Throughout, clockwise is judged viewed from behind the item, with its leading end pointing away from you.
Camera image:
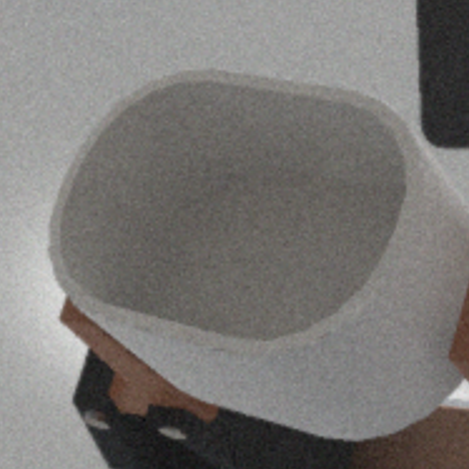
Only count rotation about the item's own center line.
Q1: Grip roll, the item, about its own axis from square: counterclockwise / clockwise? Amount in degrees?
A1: Counterclockwise, 9°
